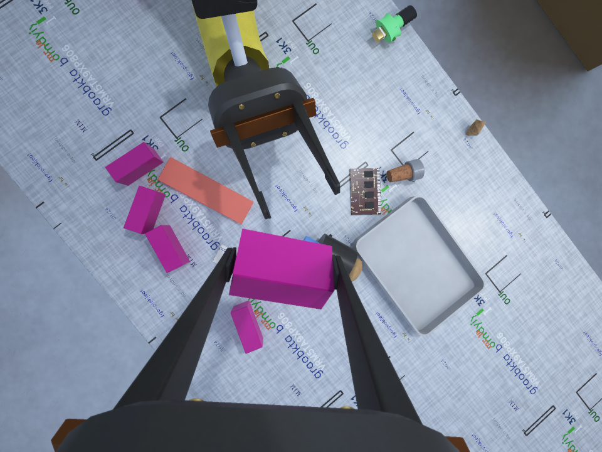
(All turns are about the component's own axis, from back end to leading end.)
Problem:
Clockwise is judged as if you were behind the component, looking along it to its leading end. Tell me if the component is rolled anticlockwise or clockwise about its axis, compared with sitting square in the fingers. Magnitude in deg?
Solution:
10° clockwise
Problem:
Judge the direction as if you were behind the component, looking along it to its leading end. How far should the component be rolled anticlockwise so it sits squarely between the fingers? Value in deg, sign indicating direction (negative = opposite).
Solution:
10
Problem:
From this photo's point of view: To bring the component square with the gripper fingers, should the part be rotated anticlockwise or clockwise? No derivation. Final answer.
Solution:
Anticlockwise
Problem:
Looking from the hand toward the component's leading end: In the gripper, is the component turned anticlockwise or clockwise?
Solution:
Clockwise
